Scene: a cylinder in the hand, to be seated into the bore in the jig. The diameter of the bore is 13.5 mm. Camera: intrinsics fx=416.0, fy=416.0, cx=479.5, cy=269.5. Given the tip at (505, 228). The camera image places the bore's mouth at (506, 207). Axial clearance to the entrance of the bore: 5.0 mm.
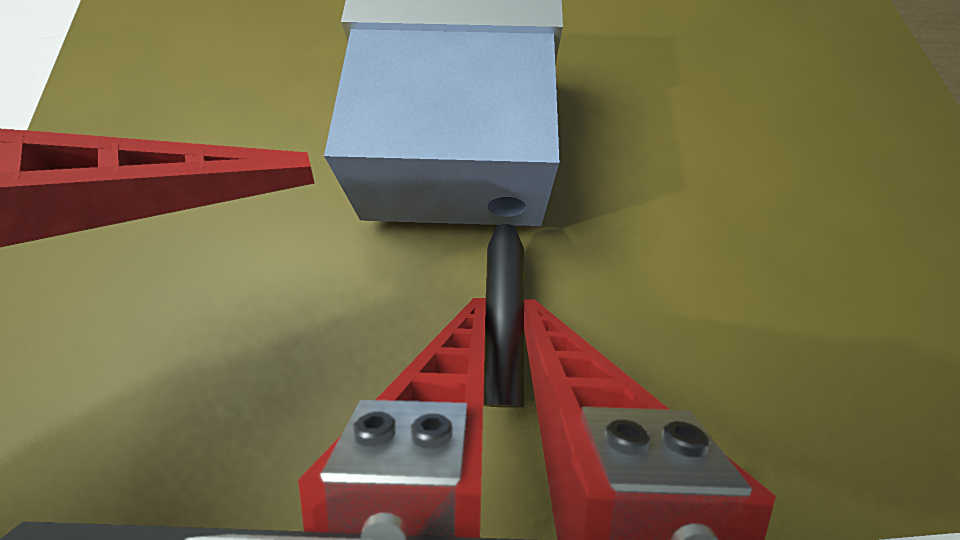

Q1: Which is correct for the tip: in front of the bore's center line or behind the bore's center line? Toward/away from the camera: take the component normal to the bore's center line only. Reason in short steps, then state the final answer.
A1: Tip at (505, 228), bore at (506, 207)
Gap along the axis ≈ 5.0 mm
Pushed straight in, it lands at (505, 216)
Its miss has a component of 9.5 px away from the viewer
Scale that way ≈ 1.39 px/mm
Offset = 9.5 / 1.39 = 6.8 mm
Final answer: behind
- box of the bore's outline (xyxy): [487, 196, 525, 216]
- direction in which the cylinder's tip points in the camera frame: [0.04, -0.93, 0.37]
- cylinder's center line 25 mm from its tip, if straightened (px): (504, 293)
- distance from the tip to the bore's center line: 6.8 mm
